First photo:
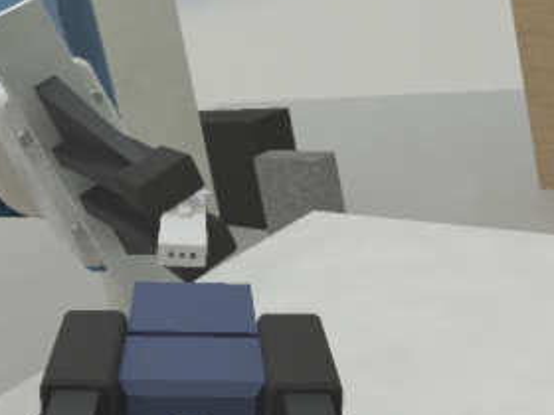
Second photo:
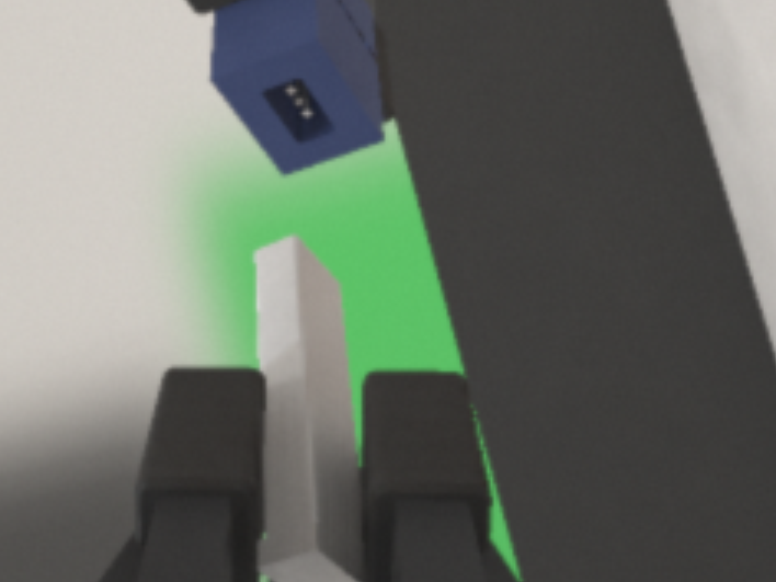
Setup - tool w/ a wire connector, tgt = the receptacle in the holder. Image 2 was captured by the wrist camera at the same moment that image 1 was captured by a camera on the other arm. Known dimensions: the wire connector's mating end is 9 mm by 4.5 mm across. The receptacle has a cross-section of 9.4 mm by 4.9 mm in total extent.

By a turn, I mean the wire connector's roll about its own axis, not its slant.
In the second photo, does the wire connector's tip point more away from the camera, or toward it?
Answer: Away
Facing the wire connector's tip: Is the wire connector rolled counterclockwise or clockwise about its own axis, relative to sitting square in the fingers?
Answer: Clockwise
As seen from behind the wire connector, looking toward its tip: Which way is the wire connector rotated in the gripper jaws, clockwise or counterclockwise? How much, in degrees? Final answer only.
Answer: Counterclockwise, 29 deg
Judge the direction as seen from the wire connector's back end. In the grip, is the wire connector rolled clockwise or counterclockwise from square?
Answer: Counterclockwise
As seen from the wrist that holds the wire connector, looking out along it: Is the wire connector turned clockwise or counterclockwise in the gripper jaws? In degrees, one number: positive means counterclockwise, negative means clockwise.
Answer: +29
